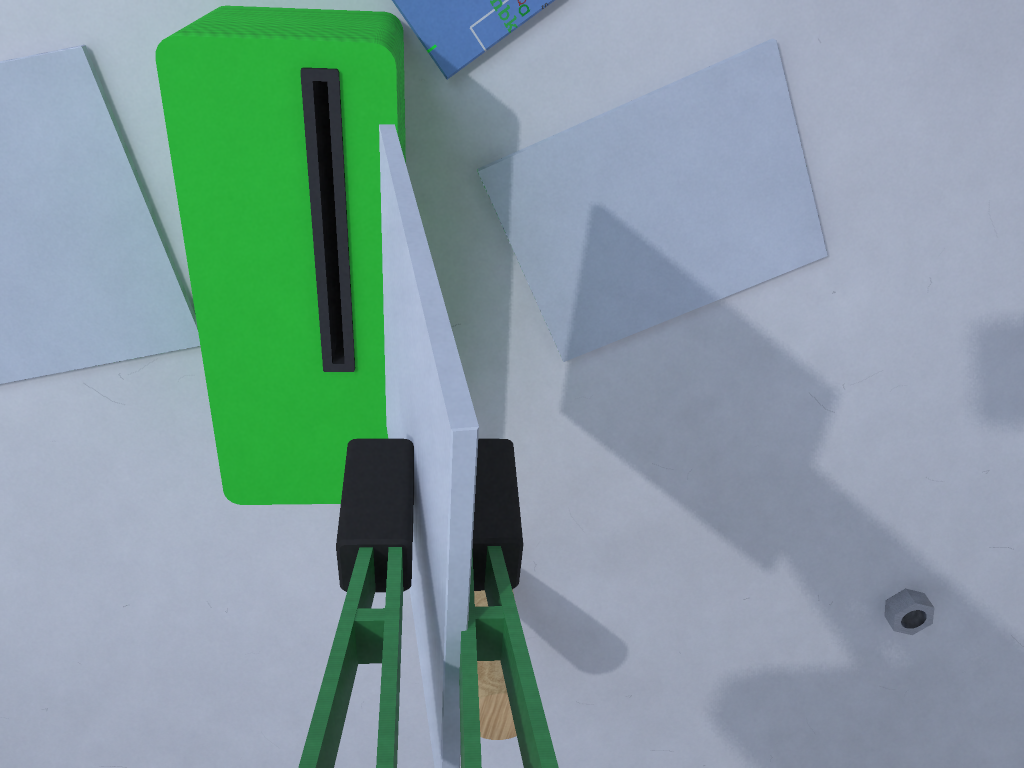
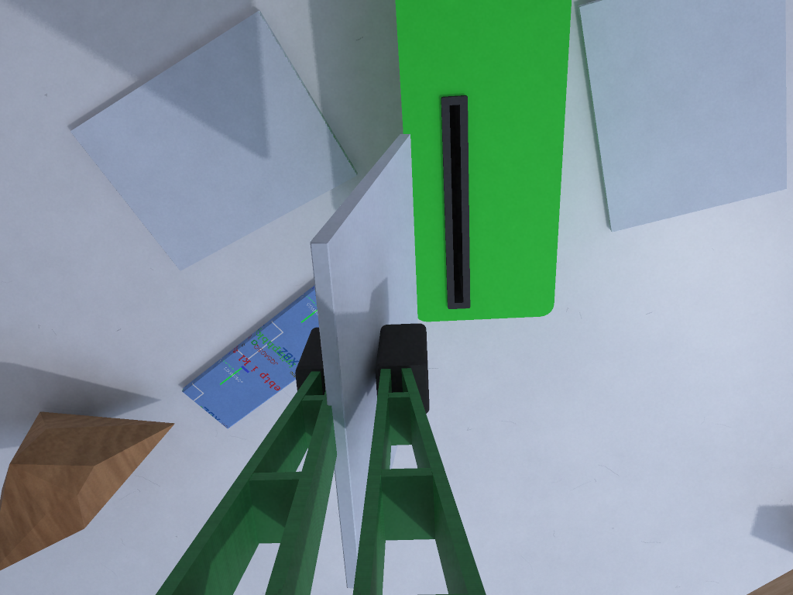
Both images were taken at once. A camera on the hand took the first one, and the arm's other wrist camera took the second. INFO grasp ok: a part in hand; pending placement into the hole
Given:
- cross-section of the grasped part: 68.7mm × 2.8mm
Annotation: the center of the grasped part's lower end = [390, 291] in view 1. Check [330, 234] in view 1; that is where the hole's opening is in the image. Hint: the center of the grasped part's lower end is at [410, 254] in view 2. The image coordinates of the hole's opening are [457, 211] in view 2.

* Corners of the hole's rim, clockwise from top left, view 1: [312, 80], [327, 81], [344, 363], [332, 363]
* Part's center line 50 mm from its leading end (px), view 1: [418, 447]
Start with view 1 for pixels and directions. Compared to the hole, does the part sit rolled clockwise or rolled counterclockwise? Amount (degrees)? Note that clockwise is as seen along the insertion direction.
0 degrees
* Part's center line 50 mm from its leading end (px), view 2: [379, 332]
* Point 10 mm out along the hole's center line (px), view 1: [325, 250]
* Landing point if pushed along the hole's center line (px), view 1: [396, 235]
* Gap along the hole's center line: 31.6 mm
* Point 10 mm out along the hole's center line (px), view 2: [458, 223]
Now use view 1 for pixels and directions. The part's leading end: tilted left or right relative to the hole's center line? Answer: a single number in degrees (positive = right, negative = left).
-8
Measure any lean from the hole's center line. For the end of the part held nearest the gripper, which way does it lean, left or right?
right
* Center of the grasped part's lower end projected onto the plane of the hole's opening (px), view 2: [410, 214]
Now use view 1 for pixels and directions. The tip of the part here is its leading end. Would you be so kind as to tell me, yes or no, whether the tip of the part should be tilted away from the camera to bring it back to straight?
Yes
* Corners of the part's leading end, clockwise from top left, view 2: [400, 134], [410, 134], [419, 358], [410, 358]
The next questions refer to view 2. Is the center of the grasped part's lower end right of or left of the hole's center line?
Left
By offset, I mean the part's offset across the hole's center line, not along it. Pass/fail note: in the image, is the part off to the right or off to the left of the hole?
Off to the left
